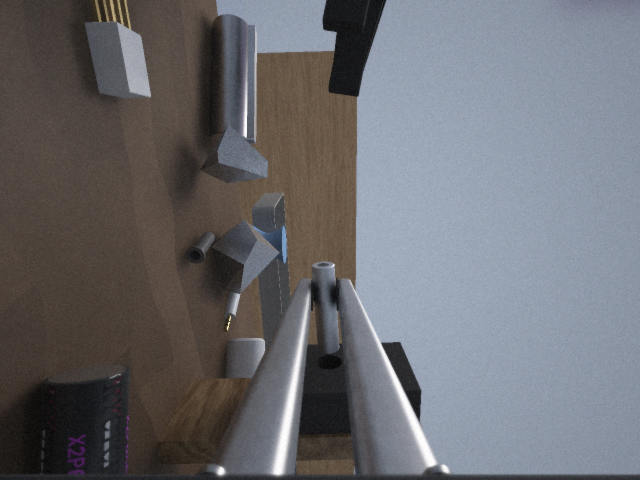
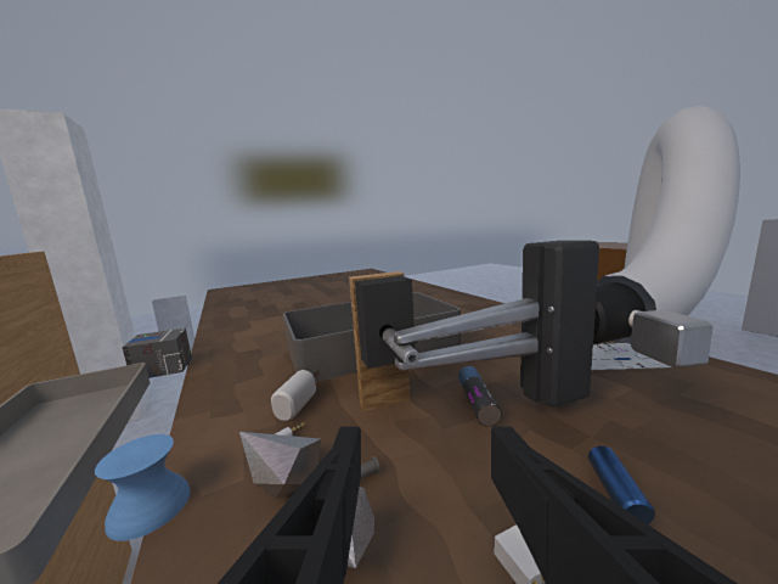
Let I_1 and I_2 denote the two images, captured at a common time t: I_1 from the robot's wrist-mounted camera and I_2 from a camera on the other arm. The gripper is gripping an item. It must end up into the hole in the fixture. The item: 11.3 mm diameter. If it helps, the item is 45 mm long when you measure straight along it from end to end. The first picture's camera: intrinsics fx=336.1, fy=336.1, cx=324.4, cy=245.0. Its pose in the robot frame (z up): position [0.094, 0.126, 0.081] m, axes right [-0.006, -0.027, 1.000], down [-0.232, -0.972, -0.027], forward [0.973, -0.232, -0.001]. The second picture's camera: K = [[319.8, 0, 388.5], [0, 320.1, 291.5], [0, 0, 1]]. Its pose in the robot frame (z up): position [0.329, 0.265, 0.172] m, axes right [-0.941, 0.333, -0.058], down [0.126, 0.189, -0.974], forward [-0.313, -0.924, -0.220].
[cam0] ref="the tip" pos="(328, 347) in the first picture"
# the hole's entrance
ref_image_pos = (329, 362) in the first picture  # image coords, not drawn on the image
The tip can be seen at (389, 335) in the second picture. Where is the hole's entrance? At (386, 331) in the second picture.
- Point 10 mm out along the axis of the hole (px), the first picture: (328, 344)
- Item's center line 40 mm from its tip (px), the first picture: (323, 275)
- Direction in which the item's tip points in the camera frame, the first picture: [0.06, 0.97, 0.24]
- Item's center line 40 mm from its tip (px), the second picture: (409, 355)
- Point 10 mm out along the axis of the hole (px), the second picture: (390, 335)
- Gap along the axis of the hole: 8.0 mm
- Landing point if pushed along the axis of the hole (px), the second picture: (386, 332)
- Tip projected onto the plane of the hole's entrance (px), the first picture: (328, 361)

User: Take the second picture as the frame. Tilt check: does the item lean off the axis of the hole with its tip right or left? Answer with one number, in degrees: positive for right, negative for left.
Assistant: -0.7

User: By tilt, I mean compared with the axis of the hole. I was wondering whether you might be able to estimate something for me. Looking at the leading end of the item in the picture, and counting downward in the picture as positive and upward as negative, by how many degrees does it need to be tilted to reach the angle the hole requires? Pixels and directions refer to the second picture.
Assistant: +2.1°

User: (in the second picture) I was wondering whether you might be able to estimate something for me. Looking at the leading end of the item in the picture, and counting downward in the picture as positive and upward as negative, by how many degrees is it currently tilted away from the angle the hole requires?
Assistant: -2.1°

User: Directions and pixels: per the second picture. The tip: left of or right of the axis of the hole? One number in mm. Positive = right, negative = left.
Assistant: -0.7

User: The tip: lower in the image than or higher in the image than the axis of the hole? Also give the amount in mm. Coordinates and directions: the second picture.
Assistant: Lower, 0.2 mm
